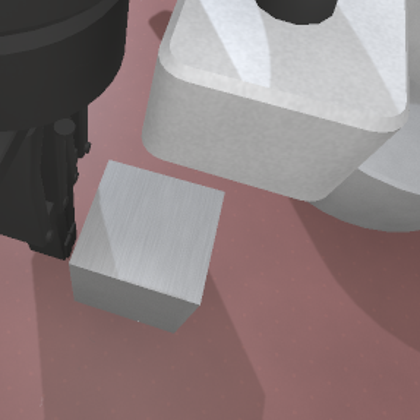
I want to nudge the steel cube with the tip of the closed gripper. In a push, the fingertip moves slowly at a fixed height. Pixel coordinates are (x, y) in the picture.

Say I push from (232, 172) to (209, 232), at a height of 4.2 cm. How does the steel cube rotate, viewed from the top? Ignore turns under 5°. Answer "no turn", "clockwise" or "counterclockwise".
clockwise
